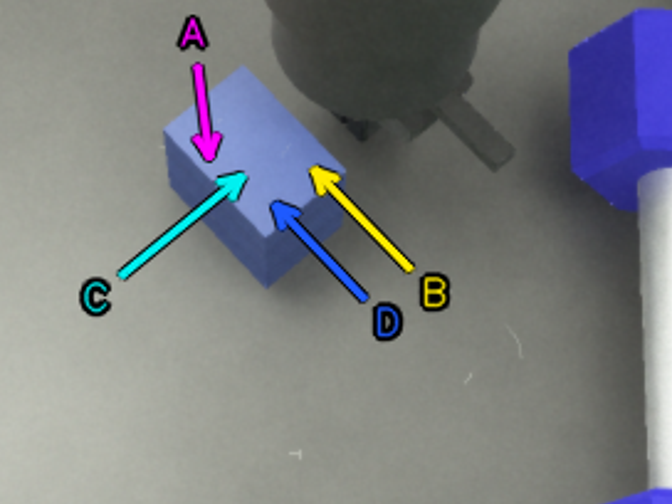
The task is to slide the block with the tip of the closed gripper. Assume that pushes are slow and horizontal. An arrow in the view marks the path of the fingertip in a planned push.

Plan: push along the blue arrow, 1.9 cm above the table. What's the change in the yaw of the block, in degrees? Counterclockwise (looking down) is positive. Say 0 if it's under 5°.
0
